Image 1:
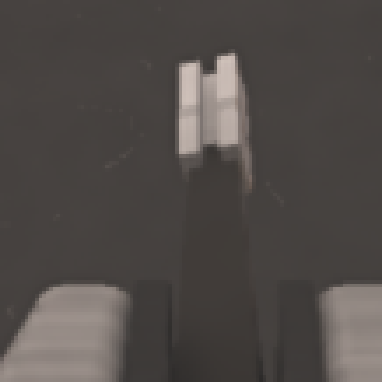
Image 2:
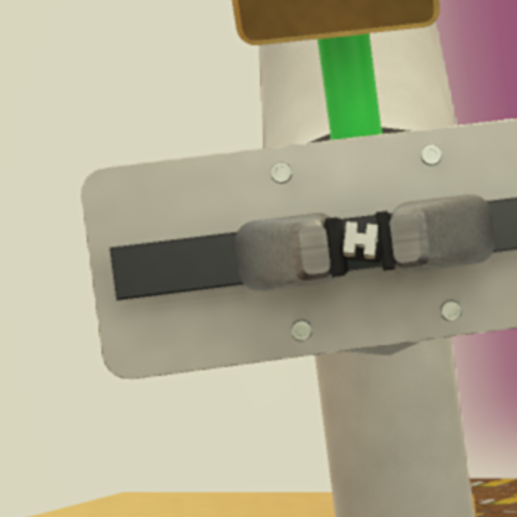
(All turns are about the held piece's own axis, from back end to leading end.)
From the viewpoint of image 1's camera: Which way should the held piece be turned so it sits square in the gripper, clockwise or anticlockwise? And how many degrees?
clockwise, 13 degrees
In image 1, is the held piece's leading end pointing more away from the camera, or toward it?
away
